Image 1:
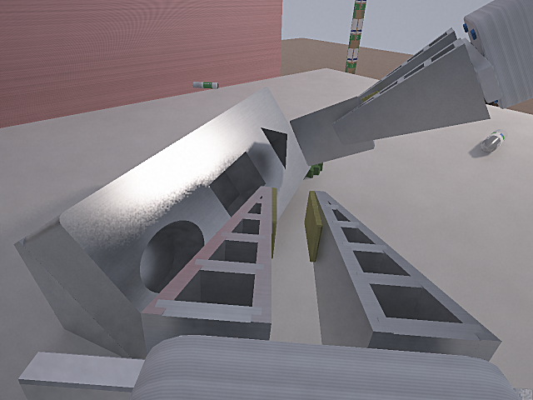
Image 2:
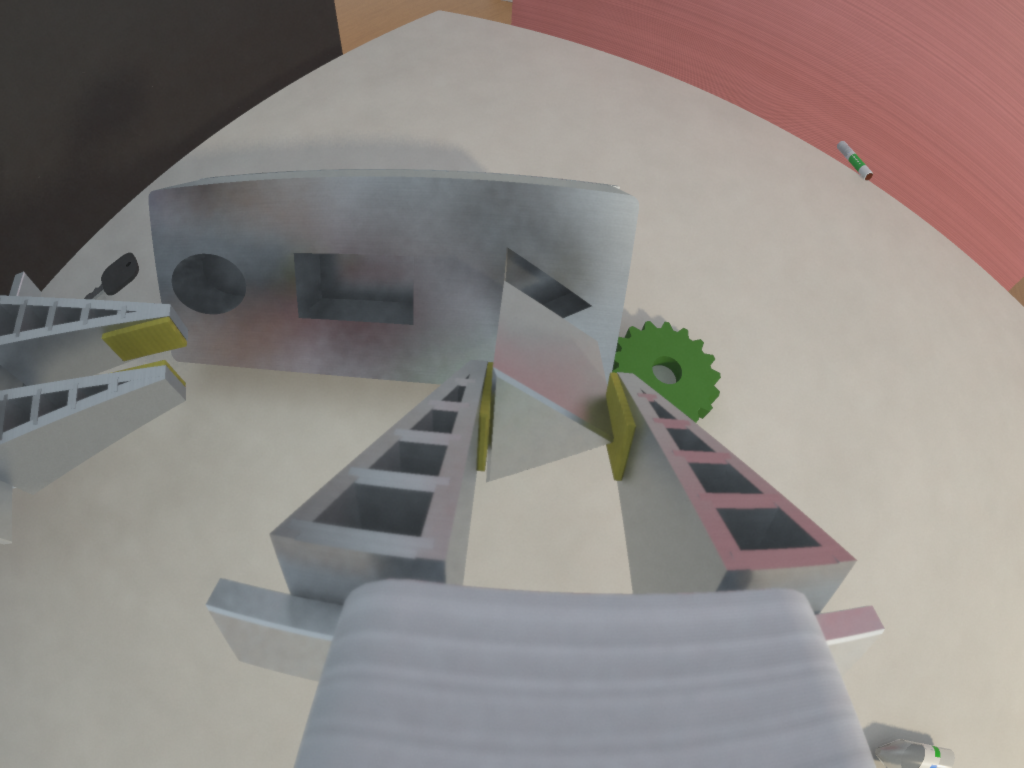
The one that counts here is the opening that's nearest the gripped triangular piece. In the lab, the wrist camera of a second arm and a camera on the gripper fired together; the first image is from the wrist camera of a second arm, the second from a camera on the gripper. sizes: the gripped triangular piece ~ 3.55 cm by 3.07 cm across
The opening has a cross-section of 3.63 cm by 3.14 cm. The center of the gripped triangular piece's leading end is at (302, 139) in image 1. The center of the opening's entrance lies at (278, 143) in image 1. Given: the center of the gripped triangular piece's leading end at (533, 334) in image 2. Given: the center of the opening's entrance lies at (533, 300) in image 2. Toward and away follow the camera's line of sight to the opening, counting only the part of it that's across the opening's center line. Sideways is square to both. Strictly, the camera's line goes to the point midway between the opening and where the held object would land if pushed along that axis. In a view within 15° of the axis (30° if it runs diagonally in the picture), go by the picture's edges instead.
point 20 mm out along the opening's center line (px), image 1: (300, 132)
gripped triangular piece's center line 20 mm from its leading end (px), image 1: (327, 131)
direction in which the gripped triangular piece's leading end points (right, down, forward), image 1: [-0.83, 0.18, 0.53]
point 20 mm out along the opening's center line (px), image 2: (533, 320)
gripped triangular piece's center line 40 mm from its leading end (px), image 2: (532, 413)
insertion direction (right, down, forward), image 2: [0.03, -0.47, 0.88]
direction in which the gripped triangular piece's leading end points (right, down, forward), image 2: [0.04, -0.57, 0.82]
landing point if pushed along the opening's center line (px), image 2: (532, 313)
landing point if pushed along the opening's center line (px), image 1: (281, 149)
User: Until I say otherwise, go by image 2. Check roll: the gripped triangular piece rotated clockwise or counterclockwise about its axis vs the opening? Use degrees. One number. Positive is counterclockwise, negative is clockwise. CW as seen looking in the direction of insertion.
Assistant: 0
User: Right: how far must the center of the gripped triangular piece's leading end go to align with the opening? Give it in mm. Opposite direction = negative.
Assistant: +0.3
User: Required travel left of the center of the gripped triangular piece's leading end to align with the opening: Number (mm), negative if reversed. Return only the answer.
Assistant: -0.3
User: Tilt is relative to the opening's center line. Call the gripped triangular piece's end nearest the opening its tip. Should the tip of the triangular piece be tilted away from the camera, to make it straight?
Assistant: Yes
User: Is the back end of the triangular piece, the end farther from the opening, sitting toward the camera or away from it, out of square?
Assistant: Away from it
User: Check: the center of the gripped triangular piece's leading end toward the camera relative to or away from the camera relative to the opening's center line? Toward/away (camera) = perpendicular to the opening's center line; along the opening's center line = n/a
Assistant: away
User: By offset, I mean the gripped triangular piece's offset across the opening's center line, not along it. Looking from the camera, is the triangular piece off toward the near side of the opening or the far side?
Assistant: Far side
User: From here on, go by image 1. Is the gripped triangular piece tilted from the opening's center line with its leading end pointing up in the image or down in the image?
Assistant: up
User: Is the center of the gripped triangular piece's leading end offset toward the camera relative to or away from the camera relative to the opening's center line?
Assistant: away
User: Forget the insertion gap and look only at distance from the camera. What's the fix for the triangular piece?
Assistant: Move it toward the camera.
